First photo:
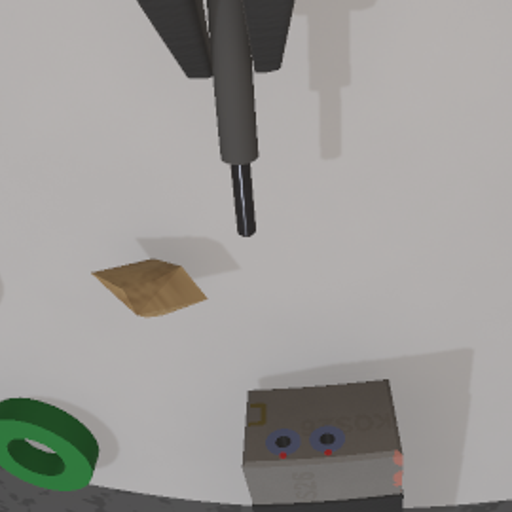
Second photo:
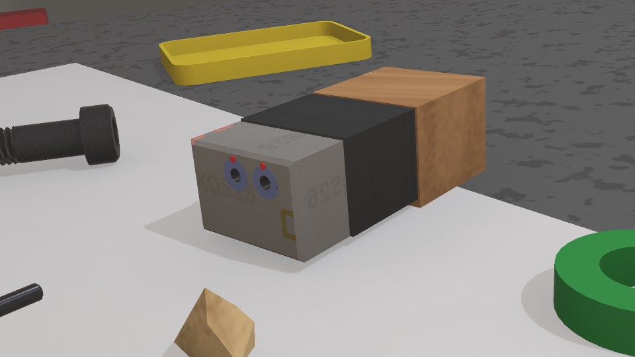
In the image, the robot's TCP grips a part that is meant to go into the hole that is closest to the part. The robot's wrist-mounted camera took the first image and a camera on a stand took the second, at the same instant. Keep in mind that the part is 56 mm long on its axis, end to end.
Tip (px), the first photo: [247, 233]
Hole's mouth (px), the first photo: [283, 441]
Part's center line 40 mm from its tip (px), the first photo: [230, 48]
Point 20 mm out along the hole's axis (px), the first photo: [274, 396]
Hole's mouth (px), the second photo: [265, 182]
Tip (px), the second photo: [40, 290]
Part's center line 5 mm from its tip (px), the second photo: [18, 299]
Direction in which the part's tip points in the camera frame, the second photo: [0.70, -0.29, 0.66]
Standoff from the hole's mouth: 69.5 mm
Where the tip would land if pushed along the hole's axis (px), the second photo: [265, 187]
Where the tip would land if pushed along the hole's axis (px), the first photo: [283, 438]

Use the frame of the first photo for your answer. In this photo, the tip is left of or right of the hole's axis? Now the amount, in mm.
Right, 0.3 mm

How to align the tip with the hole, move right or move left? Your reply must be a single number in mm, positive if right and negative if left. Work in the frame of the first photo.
-0.3

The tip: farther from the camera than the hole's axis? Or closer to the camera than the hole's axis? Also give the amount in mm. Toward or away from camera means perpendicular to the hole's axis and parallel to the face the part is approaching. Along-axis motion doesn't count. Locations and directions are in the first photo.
Farther, 1.4 mm

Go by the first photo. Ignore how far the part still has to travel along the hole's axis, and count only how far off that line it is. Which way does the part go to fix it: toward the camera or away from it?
Toward the camera, 1.4 mm.

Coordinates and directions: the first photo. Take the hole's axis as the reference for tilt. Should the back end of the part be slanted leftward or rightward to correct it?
It should be slanted leftward.

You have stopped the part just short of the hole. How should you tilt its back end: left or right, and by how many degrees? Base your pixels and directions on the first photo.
Left, 3°

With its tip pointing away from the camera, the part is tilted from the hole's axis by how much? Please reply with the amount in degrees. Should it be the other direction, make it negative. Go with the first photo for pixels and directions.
1
